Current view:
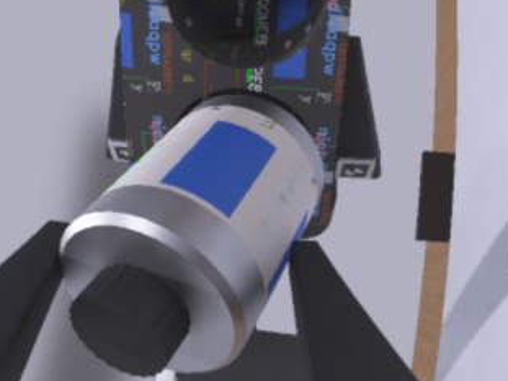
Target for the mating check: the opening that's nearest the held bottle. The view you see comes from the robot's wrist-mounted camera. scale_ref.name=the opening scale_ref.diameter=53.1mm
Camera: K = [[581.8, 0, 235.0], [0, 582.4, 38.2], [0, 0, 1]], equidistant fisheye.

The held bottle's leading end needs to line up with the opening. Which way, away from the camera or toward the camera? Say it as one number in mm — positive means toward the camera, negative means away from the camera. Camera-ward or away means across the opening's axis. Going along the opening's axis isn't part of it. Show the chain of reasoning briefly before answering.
Leading end at (249, 163), opening at (240, 154)
Gap along the axis ≈ 20.4 mm
Pushed straight in, it lands at (254, 132)
Its miss has a component of 24.4 px toward the camera
Scale that way ≈ 2.39 px/mm
Offset = 24.4 / 2.39 = 10.2 mm
Answer: -10.2

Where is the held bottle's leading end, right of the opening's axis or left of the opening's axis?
right

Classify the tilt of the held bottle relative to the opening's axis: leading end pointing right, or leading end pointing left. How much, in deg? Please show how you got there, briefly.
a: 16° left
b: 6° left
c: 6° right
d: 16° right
Leading end at (249, 163)
50 mm back along its center line: (179, 257)
If it were straight, that would be at (232, 267)
The difference has a component of 54.3 px left
At about 3.96 px/mm, that's 54.3 / 3.96 = 13.7 mm
Its rear end leans asin(13.7 / 50) = 16° that way, so its leading end points right
Answer: d

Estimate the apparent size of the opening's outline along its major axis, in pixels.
146 px

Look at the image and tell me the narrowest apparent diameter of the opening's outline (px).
123 px

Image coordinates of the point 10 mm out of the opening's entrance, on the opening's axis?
(238, 169)

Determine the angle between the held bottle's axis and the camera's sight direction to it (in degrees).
37°
